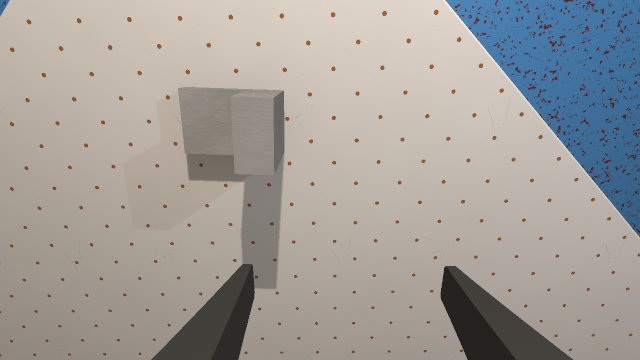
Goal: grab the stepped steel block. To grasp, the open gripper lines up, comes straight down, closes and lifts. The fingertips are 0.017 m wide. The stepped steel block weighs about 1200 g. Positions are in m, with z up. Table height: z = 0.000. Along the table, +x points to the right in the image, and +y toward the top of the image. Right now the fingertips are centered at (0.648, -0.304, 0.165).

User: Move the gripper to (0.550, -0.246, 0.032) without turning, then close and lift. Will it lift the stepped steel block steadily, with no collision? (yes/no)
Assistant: no

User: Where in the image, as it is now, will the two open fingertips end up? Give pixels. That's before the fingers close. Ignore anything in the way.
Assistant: (156, 110) and (265, 111)

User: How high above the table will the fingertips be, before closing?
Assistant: 0.032 m
